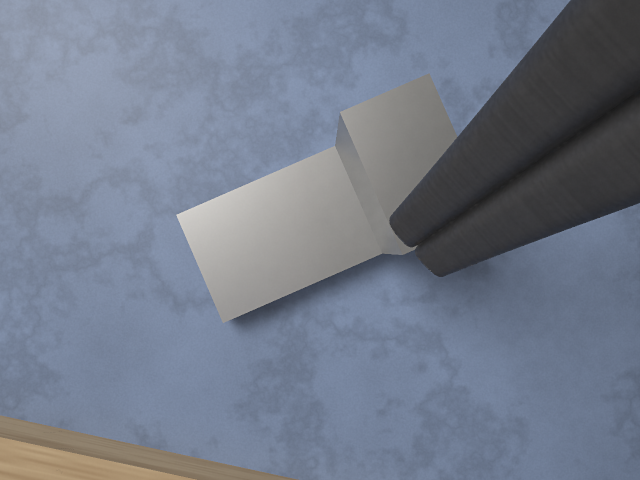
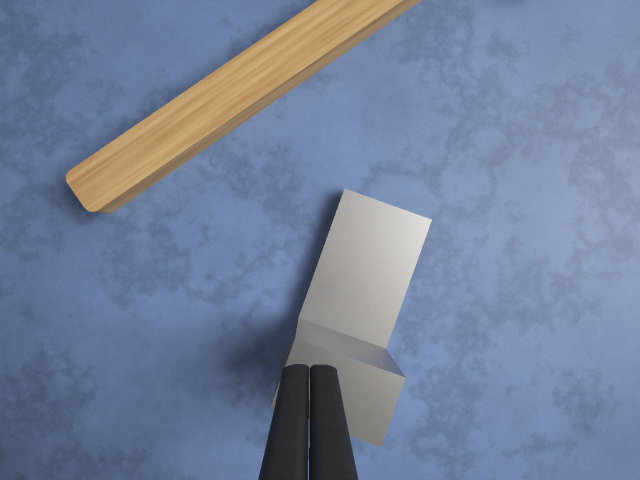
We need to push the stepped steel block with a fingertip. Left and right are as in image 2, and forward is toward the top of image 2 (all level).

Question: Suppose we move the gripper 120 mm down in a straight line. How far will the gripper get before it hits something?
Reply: About 53 mm
